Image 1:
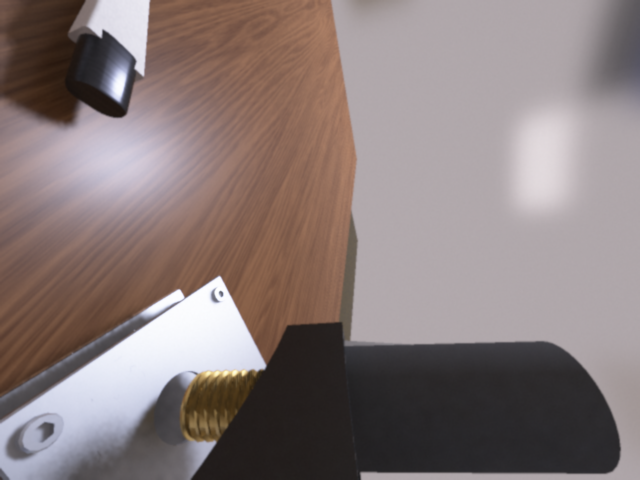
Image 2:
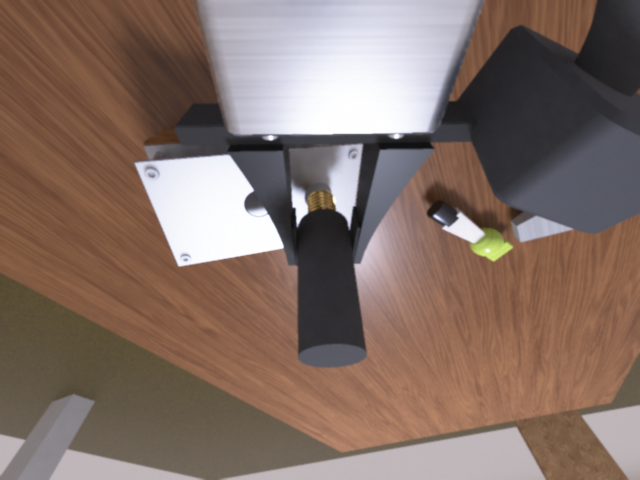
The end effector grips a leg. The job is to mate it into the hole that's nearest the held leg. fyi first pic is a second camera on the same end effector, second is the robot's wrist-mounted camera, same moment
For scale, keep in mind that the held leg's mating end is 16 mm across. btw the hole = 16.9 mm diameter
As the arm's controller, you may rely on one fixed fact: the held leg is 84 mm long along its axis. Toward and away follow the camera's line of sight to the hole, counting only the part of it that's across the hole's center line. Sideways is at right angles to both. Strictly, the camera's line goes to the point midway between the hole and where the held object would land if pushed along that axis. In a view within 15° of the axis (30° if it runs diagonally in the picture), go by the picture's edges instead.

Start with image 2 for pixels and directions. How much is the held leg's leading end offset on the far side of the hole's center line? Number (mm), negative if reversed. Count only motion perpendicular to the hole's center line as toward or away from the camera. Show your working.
Image 2: tip at [321, 200], hole at [318, 196]
Image 1: tip at [198, 403], hole at [184, 405]
Let g be the gap along the axis, d the offset away from image 2's camera, and s the offset to the right in image 2
s ≈ 0.0 mm
In image 2 it looks 2.8 mm out along the axis: 0.55 g + 0.84 d = 2.8
In image 1 it looks 0.0 mm across the axis (down is positive): -0.97 d - 0.26 s = 0.0
Solving: g = 5.1 mm, d = 0.0 mm
Answer: 0.0
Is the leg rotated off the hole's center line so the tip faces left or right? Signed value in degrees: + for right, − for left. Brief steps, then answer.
Tip at [321, 200]
50 mm back along its center line: [326, 273]
If it were straight, that would be at [359, 257]
The difference has a component of 36.9 px left
At about 2.37 px/mm, that's 36.9 / 2.37 = 15.6 mm
Its rear end leans asin(15.6 / 50) = 18° that way, so its tip points right
Answer: 18
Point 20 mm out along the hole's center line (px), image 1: [242, 399]
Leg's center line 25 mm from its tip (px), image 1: [291, 402]
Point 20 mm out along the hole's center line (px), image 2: [330, 214]
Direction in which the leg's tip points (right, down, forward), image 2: [-0.03, -0.74, 0.67]
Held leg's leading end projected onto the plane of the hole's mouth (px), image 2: [318, 196]
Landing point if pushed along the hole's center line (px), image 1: [184, 405]
